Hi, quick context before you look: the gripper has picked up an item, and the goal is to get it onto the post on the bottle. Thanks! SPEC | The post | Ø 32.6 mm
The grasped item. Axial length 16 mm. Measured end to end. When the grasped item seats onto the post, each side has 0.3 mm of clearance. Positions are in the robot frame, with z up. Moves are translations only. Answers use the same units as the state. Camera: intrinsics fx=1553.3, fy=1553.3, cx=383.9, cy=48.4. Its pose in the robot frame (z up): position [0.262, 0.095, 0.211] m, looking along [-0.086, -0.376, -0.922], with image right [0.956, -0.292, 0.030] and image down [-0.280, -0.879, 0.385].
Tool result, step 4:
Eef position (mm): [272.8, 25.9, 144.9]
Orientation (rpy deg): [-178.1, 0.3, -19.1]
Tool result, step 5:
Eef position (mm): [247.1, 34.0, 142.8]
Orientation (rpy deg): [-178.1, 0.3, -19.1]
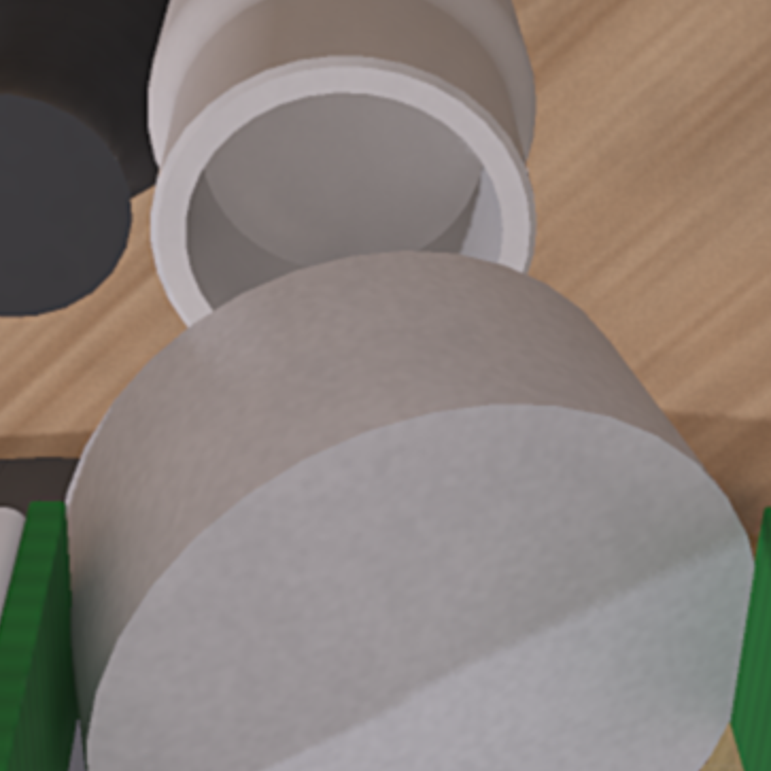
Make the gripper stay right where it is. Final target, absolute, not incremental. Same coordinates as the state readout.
[247.1, 34.0, 142.8]
